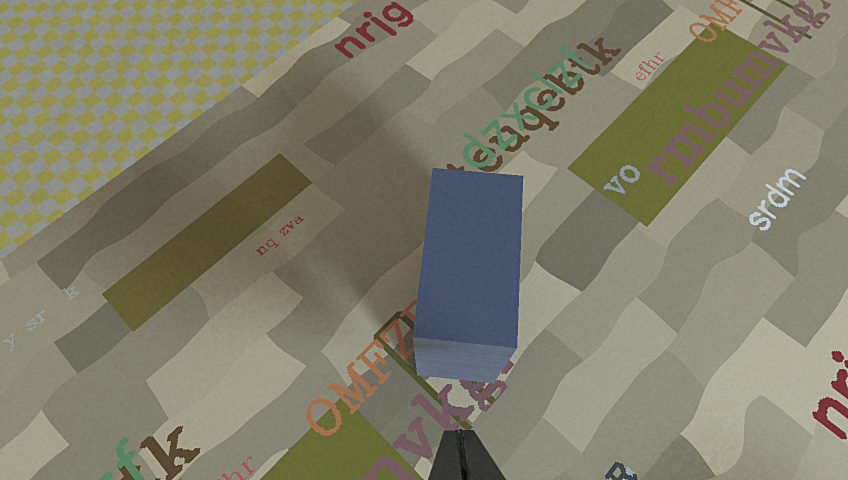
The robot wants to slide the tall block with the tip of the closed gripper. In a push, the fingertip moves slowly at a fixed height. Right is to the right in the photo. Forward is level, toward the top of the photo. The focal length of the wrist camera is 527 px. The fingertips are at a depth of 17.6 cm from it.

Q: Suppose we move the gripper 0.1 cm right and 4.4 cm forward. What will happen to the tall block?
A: It slides along with almost no turn.

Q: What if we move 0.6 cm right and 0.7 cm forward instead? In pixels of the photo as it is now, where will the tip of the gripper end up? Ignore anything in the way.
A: (475, 430)

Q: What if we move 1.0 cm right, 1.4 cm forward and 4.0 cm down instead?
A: (476, 420)

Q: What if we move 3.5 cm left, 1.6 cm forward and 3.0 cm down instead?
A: (365, 413)
